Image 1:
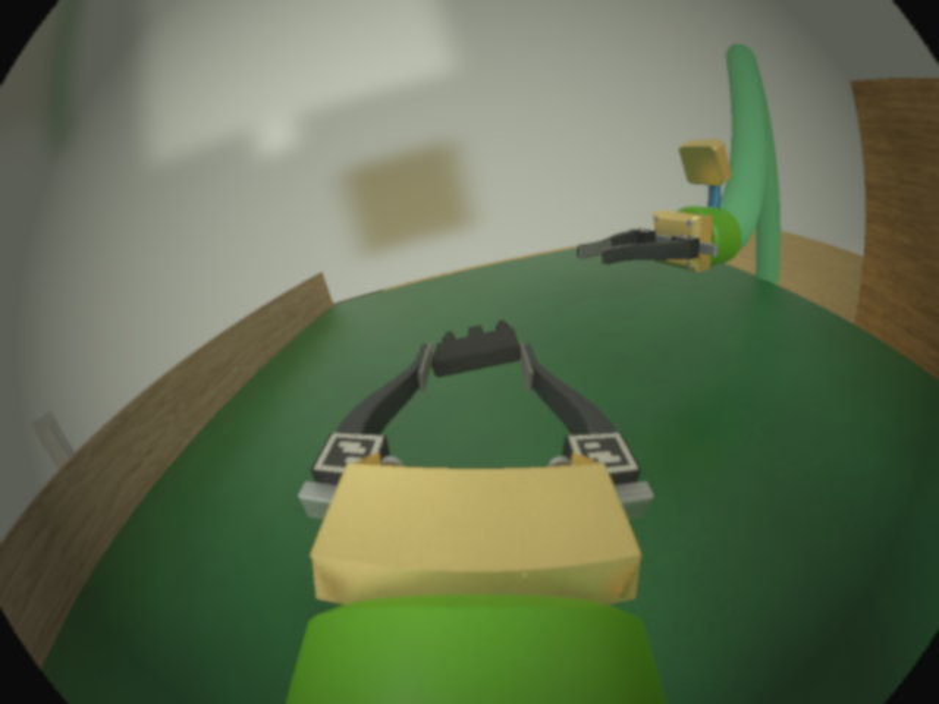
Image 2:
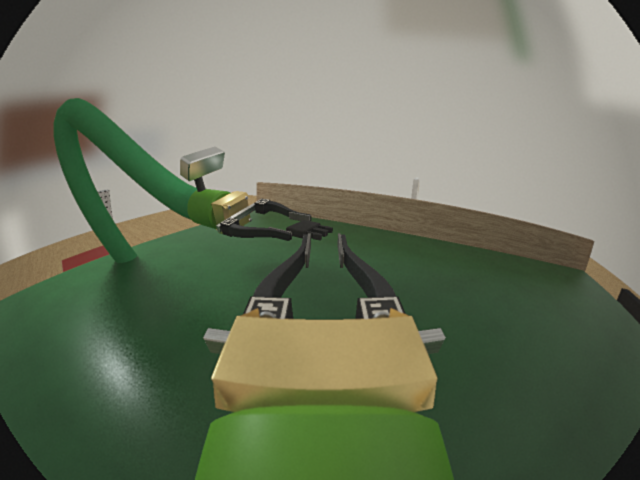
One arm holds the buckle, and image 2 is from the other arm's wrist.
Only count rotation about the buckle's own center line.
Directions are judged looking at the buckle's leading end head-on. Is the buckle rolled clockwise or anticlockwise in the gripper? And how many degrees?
Clockwise, 13.2°
